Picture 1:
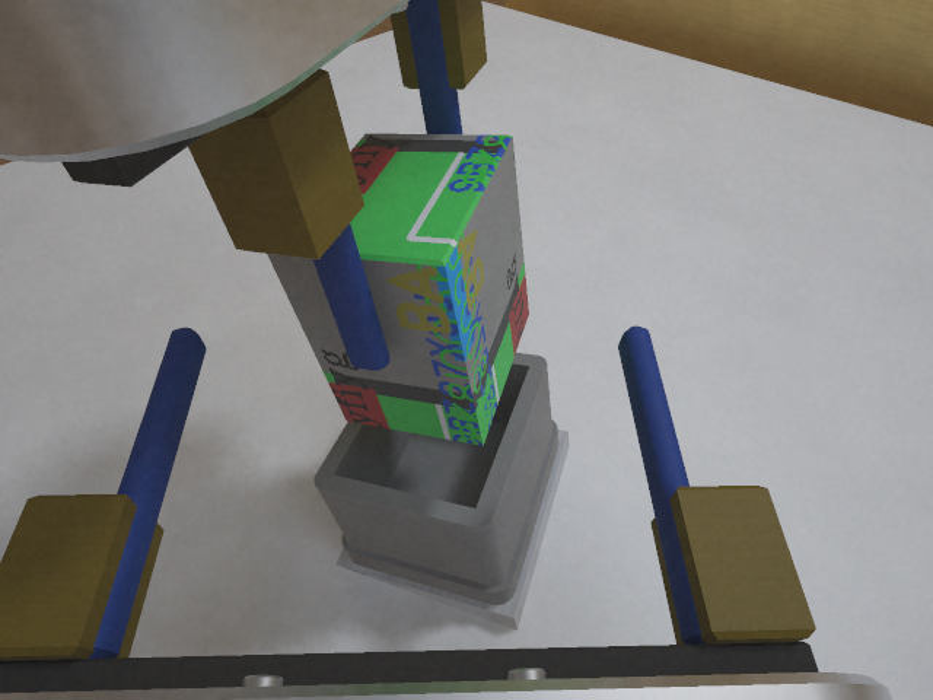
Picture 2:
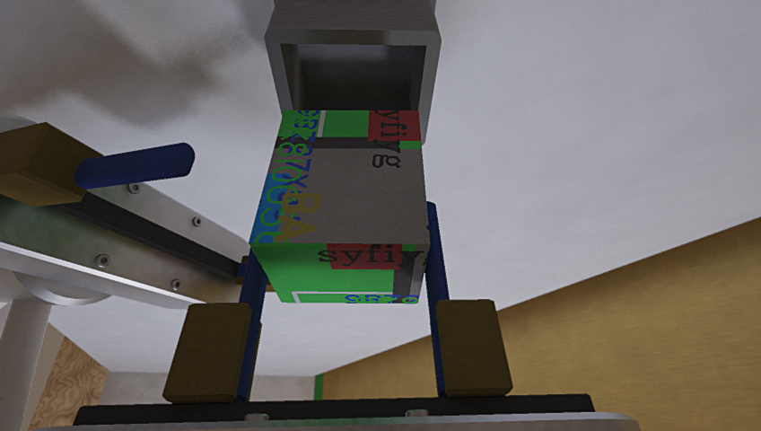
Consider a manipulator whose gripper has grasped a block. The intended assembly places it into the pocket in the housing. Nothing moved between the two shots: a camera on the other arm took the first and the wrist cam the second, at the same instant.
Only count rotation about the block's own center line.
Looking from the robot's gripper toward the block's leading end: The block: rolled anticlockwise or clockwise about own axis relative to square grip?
Anticlockwise
